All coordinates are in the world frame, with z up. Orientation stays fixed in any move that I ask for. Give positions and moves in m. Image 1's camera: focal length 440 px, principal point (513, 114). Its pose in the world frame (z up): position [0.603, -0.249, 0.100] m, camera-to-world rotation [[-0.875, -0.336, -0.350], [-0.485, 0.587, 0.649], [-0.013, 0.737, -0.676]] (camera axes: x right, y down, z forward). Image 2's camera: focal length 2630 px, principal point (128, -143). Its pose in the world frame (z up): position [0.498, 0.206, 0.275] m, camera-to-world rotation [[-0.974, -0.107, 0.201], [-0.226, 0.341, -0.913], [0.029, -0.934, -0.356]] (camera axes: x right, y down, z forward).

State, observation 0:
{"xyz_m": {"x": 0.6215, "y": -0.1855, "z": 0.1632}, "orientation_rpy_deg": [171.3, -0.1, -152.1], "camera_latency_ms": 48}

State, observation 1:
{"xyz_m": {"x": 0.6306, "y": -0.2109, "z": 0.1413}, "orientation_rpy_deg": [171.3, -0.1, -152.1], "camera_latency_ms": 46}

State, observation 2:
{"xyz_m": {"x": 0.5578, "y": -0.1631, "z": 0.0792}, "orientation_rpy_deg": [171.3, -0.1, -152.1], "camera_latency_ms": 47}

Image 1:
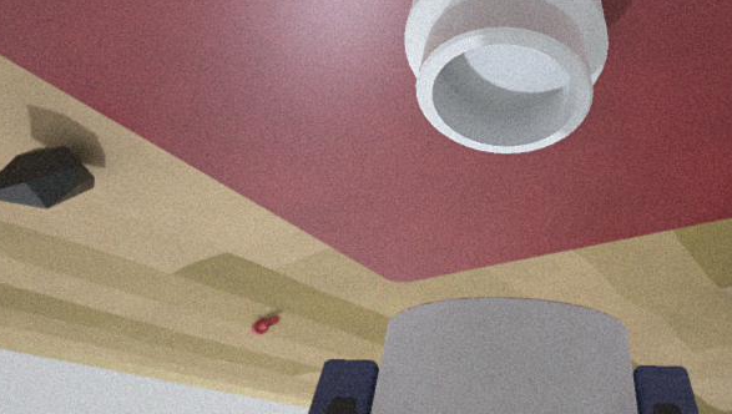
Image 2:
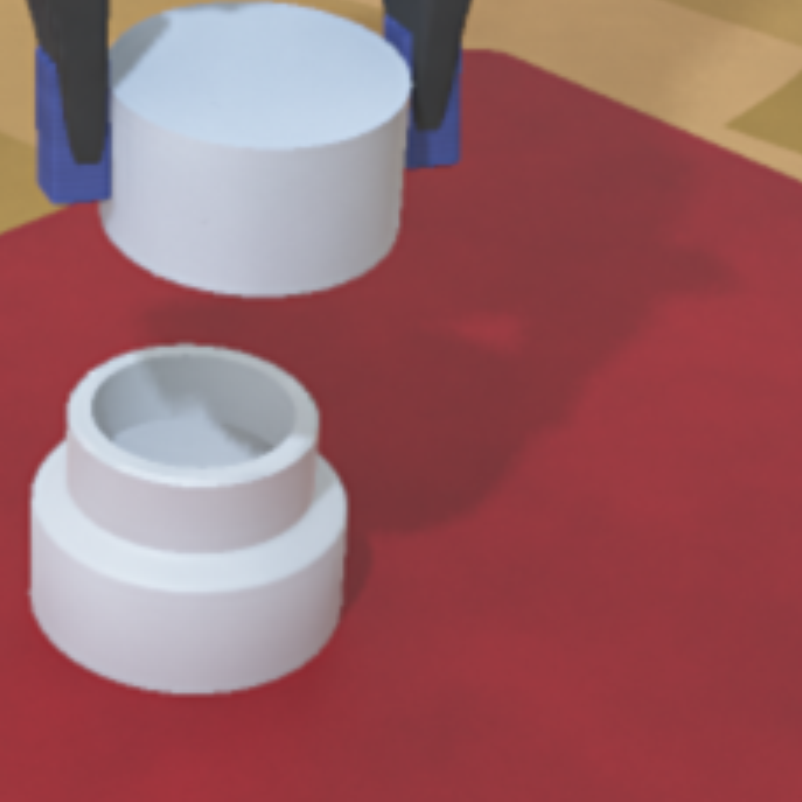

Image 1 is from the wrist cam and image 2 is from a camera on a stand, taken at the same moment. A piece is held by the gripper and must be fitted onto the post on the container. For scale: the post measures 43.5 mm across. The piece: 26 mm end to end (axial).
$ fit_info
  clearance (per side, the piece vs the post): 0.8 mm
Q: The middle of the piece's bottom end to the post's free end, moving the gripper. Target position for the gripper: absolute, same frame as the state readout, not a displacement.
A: {"x": 0.5682, "y": -0.1787, "z": 0.0313}
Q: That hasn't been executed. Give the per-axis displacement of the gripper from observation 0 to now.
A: {"x": -0.0637, "y": 0.0224, "z": -0.0840}
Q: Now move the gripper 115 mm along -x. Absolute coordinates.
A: {"x": 0.4428, "y": -0.1631, "z": 0.0792}
